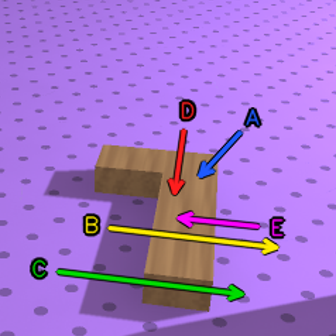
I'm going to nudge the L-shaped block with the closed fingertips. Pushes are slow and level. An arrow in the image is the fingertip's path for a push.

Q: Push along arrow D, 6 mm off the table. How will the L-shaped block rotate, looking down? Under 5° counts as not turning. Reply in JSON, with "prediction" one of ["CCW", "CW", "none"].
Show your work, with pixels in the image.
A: The push goes from (183, 131) to (174, 192).
In the image, it goes mostly down.
The center of mass is at (171, 207).
The push's line passes through the center of mass.
Pushing down, through the center of mass, slides it with almost no turn.
Answer: {"prediction": "none"}
